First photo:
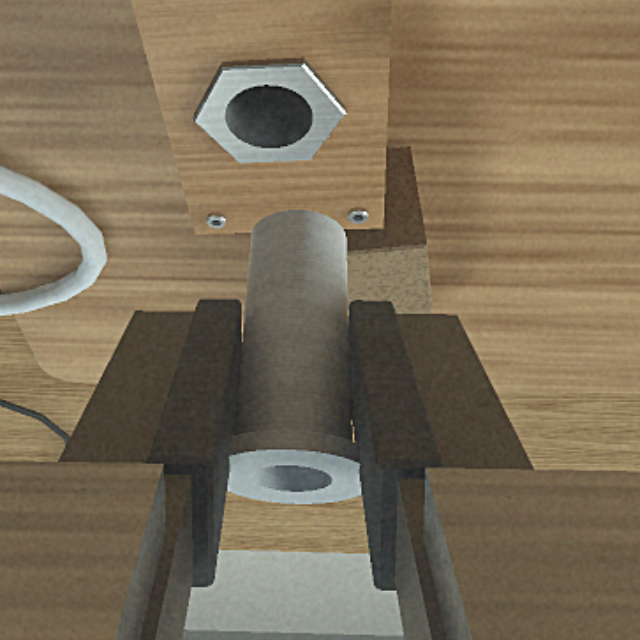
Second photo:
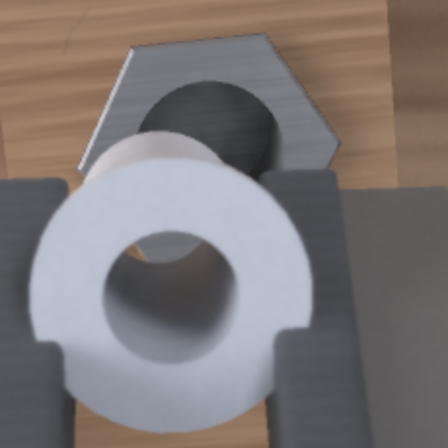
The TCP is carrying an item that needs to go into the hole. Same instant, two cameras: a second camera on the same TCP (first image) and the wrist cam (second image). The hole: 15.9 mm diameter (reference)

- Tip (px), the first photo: (298, 238)
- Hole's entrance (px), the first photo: (269, 118)
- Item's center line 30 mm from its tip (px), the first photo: (292, 451)
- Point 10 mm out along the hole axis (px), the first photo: (267, 159)
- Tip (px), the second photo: (158, 211)
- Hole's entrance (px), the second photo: (209, 156)
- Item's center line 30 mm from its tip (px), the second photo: (169, 288)
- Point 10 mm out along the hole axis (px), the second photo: (212, 174)
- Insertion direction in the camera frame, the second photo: [0.01, -0.26, 0.97]
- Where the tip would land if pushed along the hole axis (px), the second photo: (158, 159)
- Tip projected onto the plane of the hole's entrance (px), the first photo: (298, 117)
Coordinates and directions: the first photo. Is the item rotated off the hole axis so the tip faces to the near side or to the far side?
Near side
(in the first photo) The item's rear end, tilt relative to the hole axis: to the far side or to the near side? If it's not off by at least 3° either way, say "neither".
neither
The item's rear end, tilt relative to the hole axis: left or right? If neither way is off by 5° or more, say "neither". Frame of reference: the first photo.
neither
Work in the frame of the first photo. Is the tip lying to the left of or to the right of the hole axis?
Right
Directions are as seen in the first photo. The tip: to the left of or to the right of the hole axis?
Right
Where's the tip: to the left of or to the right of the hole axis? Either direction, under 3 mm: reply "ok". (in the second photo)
Left
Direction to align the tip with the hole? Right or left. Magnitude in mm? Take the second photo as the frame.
Right, 5 mm
